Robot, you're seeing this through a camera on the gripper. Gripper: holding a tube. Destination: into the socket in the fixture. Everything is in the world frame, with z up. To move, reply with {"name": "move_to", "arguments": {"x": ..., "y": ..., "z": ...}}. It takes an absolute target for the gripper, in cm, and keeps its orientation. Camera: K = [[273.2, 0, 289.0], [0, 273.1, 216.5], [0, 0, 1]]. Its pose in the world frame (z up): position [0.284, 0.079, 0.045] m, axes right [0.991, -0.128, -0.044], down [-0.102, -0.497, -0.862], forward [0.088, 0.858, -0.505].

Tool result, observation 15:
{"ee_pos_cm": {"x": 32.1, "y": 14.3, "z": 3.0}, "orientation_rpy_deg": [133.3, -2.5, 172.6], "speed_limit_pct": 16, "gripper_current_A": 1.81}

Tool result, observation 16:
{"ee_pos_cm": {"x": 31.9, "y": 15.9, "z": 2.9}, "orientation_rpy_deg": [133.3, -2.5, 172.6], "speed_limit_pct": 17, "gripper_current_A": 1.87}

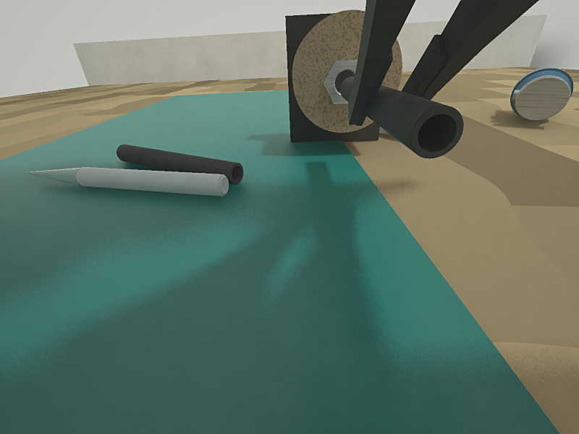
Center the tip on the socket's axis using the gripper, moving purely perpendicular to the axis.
{"name": "move_to", "arguments": {"x": 31.9, "y": 15.9, "z": 3.0}}
